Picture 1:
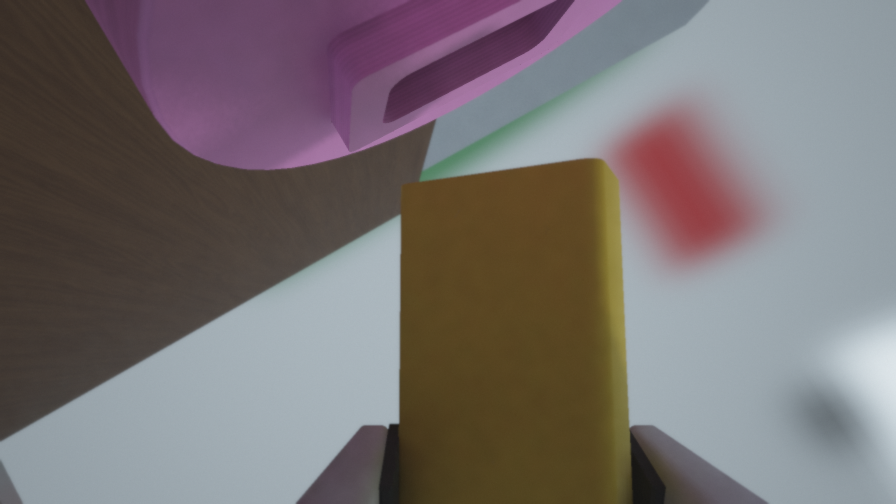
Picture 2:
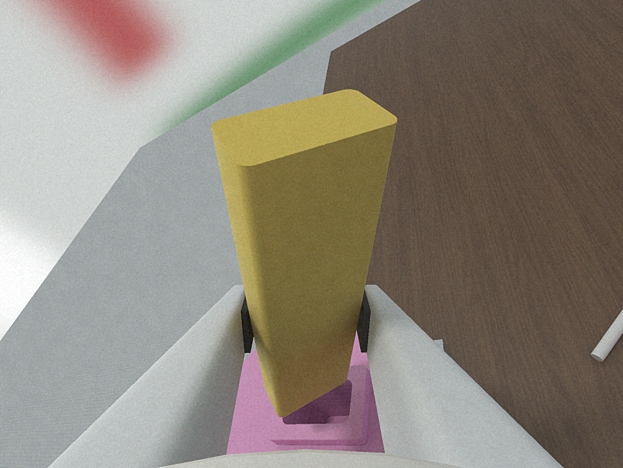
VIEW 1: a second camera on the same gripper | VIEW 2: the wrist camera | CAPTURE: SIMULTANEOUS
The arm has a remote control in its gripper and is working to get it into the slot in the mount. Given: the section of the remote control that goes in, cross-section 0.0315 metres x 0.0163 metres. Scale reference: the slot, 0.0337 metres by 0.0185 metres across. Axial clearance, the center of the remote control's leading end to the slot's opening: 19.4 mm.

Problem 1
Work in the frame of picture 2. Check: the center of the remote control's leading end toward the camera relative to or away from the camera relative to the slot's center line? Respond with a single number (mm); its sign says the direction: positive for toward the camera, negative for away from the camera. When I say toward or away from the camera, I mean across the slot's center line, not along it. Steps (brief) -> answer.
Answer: Picture 2: leading end at [305, 380], slot at [316, 401]
Picture 1: leading end at [507, 184], slot at [476, 61]
Let g be the gap along the axis, d the offset away from picture 2's camera, and s the offset downward in picture 2
s ≈ -3.3 mm
In picture 2 it looks 8.2 mm out along the axis: 0.63 g + 0.78 d + 0.01 s = 8.2
In picture 1 it looks 18.0 mm out along the axis: 0.97 g + 0.22 d - 0.12 s = 18.0
Solving: g = 19.3 mm, d = -5.0 mm
=> 5.0
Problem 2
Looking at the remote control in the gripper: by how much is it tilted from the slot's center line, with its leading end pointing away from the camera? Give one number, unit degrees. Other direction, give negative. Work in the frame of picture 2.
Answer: 27
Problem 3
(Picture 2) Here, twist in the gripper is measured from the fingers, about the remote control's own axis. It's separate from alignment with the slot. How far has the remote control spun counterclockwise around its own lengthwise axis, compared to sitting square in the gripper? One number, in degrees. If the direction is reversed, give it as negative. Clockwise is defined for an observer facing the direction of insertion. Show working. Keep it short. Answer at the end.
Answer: Across its leading end, its midline runs from [270, 400] to [338, 362]
Square in the fingers, that would run from [266, 381] to [344, 380]
So it's rolled about 29° counterclockwise
=> 29
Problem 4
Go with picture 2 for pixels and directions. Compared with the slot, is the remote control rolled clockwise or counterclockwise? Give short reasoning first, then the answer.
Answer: Across its leading end, its midline runs from [270, 400] to [338, 362]
Matched to the slot, that would run from [268, 374] to [344, 387]
So it's rolled about 39° counterclockwise
=> Counterclockwise
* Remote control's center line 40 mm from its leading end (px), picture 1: [511, 448]
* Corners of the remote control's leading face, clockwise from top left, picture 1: [394, 184], [601, 155], [621, 183], [443, 204]
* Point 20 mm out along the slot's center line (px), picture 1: [539, 170]
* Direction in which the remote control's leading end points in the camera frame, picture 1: [0.00, -0.99, 0.12]
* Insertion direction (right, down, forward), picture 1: [-0.51, -0.86, -0.02]
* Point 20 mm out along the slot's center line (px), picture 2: [292, 380]
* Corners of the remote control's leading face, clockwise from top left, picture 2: [261, 382], [328, 346], [349, 379], [279, 420]
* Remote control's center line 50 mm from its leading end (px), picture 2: [305, 313]
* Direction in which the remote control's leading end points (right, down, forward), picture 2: [-0.01, 0.70, 0.71]
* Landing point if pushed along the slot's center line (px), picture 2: [328, 402]
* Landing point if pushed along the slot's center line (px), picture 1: [445, 76]
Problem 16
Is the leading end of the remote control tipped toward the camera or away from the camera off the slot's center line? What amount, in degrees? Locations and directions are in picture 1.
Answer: Away, 16 degrees
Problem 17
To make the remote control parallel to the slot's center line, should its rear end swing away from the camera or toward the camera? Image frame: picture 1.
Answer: Away
